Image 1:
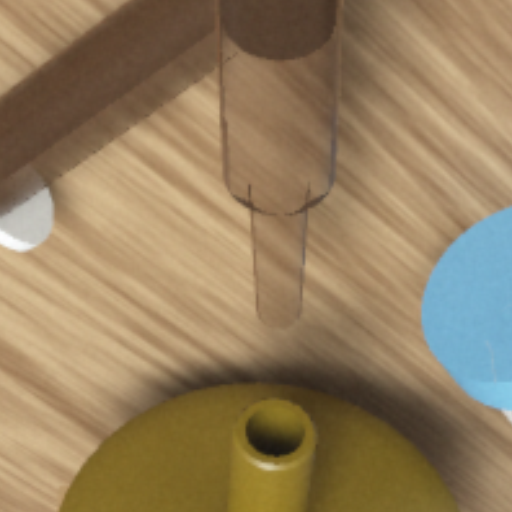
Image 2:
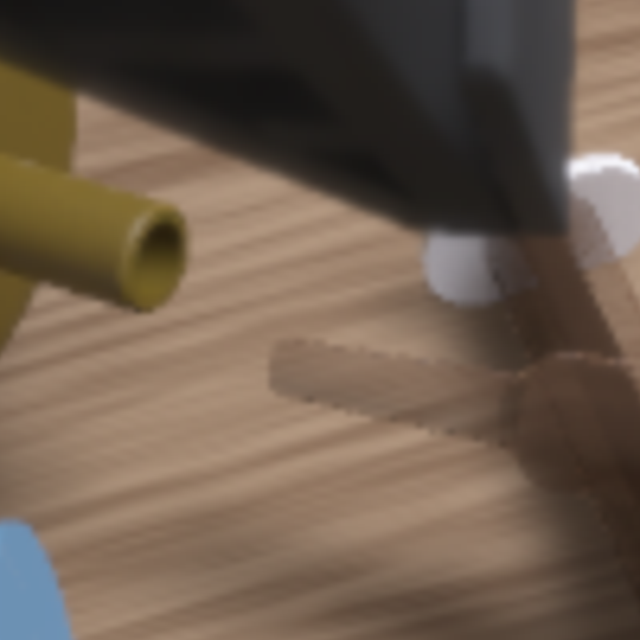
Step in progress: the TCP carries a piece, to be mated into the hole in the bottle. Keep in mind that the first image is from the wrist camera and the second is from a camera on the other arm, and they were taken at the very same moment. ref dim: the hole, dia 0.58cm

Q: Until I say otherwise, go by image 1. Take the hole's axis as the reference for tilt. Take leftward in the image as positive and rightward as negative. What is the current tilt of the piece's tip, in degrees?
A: -3°
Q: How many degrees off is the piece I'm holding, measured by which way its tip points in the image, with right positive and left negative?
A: 3°
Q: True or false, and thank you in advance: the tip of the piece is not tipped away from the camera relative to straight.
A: False
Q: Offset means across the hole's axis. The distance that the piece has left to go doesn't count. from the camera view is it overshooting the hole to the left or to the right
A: to the left
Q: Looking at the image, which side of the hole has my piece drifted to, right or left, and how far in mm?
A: Left, 0.8 mm
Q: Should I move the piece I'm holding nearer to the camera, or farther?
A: I should move it nearer.
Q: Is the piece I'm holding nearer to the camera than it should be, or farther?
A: It's farther than it should be.
